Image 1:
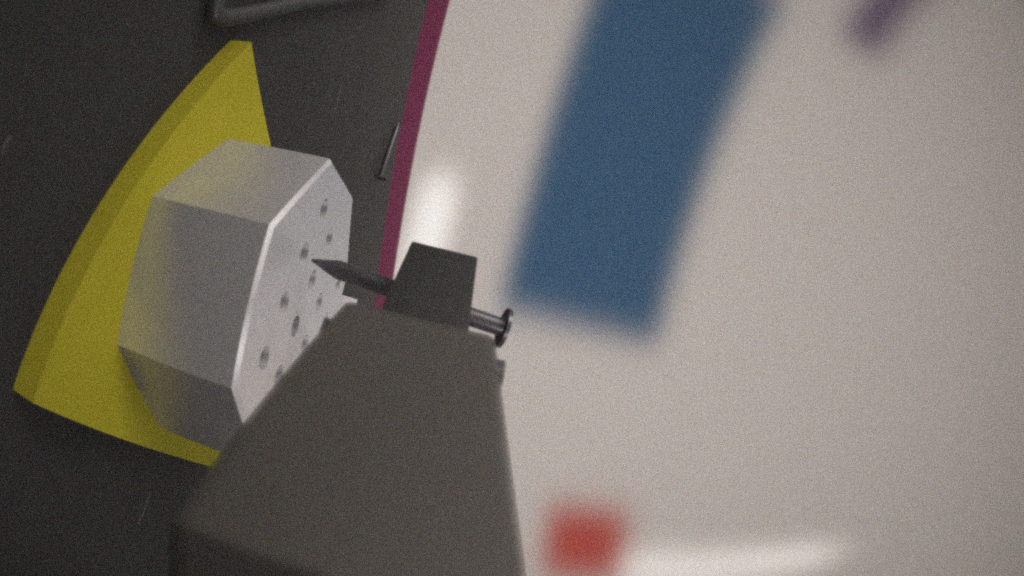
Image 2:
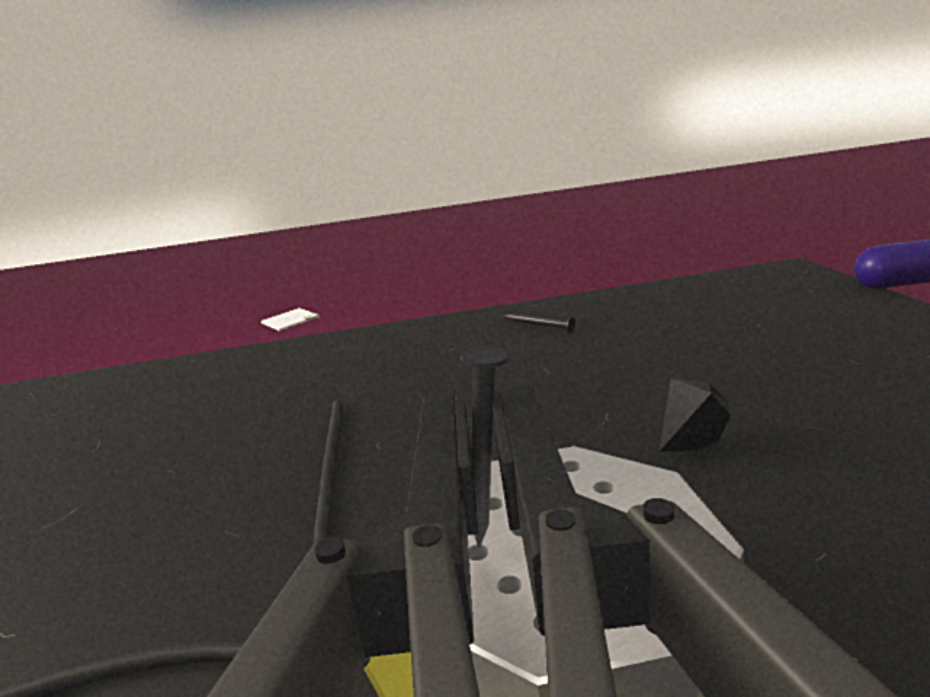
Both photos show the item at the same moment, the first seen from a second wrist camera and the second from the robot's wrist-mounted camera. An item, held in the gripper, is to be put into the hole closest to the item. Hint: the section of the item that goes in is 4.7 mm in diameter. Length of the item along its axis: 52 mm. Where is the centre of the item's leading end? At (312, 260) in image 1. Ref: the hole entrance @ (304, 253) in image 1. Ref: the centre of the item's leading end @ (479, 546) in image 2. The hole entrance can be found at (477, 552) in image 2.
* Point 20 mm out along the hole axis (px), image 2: (468, 486)
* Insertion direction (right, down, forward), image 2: [0.12, 0.92, 0.38]
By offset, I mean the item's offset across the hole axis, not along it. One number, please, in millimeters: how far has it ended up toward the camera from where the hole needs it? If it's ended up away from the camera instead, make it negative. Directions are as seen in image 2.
+1.1 mm
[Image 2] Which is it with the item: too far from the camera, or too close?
Too close to the camera, 1.1 mm.
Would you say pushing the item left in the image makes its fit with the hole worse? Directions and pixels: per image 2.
No
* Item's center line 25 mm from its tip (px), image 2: (481, 460)
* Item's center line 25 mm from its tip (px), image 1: (405, 293)
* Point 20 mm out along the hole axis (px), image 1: (379, 272)
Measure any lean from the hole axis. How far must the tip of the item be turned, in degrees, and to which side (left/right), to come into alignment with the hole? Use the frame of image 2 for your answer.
8 degrees, right
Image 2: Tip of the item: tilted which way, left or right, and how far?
8° to the left
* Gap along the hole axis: 2.6 mm
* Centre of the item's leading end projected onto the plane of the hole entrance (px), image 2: (480, 554)
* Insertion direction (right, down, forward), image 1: [-0.96, -0.24, -0.15]
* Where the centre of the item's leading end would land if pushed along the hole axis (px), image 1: (302, 257)
